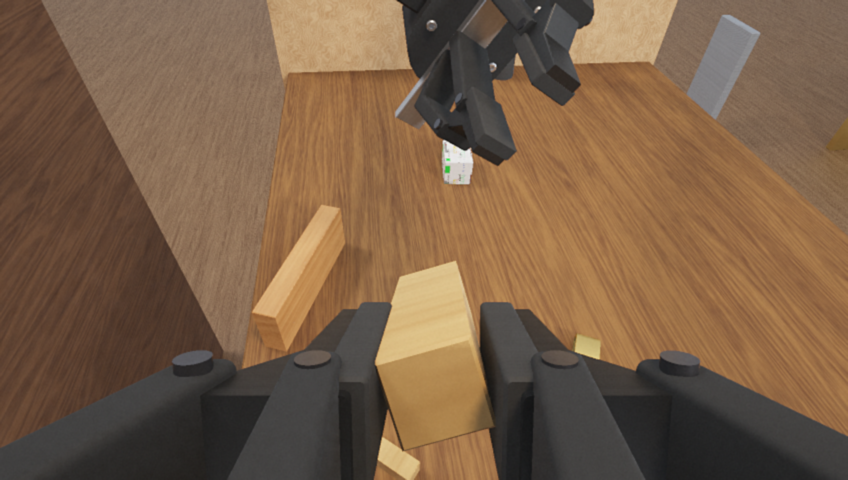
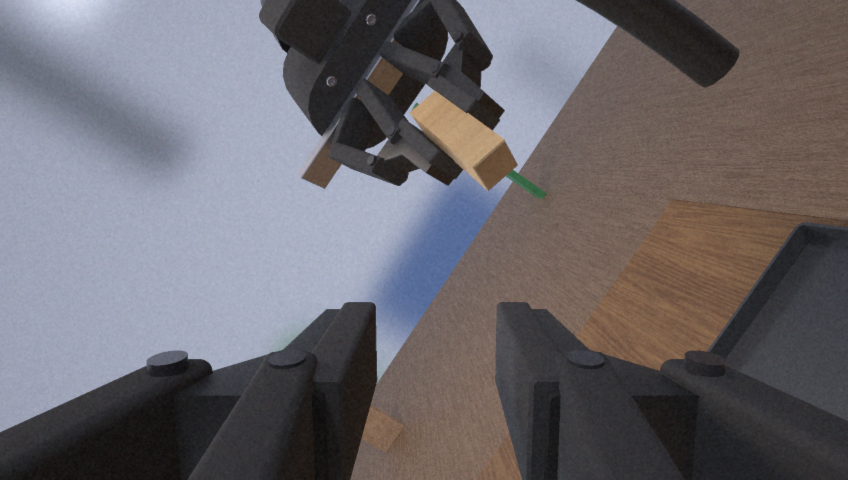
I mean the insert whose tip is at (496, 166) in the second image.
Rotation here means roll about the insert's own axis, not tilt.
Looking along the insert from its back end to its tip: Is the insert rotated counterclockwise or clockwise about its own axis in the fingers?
counterclockwise

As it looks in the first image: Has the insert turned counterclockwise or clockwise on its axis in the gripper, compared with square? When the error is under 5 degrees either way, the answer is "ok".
counterclockwise

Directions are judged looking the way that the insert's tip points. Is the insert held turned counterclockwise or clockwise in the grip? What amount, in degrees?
16 degrees counterclockwise

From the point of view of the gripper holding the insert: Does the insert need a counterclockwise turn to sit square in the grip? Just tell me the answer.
no
